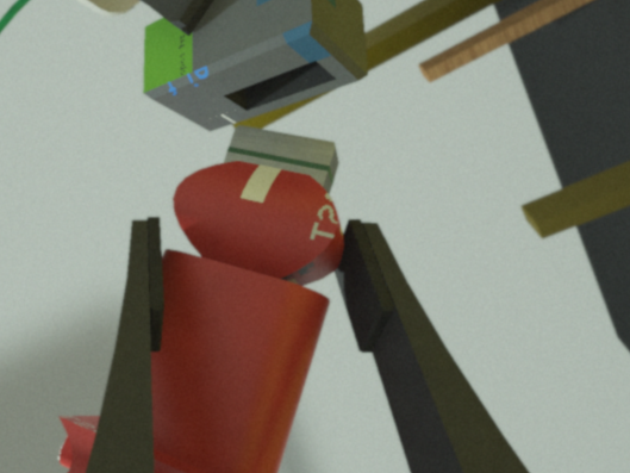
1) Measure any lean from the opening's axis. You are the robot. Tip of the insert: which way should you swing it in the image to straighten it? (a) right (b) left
b
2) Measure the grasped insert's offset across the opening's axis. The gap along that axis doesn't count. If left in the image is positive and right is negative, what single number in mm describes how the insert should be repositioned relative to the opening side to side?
+1.5 mm
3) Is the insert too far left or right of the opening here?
right
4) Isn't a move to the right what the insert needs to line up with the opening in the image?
No
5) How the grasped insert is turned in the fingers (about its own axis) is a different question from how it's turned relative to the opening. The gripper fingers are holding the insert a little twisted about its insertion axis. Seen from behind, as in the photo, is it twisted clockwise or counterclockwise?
Counterclockwise
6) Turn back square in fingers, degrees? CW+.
+25°
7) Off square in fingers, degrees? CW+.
-25°
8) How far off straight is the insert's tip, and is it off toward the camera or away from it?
2°, toward the camera
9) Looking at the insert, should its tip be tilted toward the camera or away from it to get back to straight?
away
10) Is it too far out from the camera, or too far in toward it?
Too far out from the camera, 2.9 mm.
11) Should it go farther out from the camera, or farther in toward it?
Farther in toward the camera, 2.9 mm.
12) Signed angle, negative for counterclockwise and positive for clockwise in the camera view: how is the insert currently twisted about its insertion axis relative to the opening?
21°
